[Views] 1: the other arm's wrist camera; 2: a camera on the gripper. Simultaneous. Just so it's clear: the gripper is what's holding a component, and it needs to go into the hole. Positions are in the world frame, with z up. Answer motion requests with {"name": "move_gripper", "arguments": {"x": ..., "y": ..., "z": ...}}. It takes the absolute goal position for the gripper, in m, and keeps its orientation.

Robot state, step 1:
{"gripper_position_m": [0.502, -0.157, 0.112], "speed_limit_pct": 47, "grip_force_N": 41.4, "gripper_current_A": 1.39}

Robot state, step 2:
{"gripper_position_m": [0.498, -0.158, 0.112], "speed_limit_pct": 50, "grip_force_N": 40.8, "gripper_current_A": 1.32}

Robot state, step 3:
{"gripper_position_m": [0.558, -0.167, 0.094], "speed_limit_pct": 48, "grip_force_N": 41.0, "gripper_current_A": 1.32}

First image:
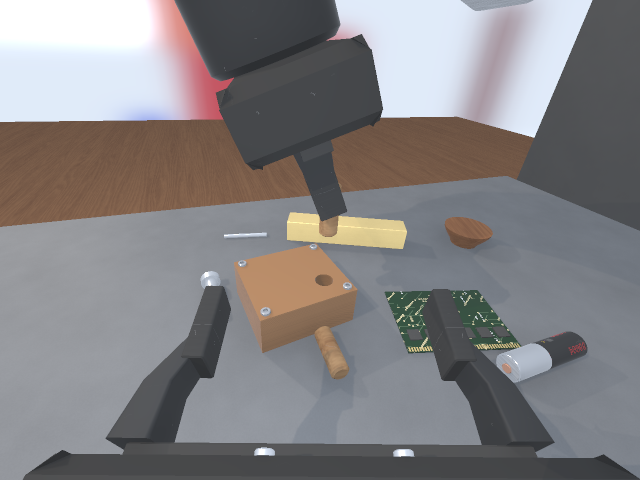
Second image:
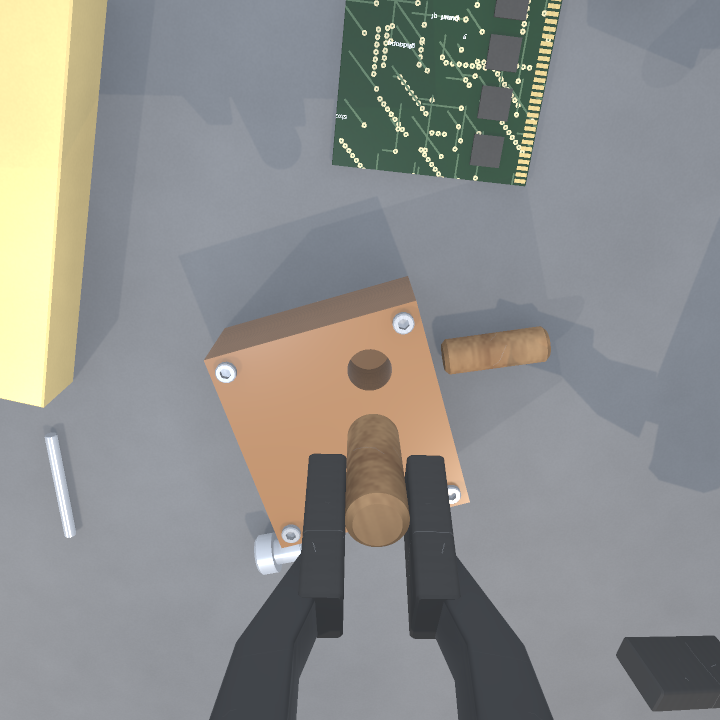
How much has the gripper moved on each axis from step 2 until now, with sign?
[0.060, -0.009, -0.018]
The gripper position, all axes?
[0.558, -0.167, 0.094]
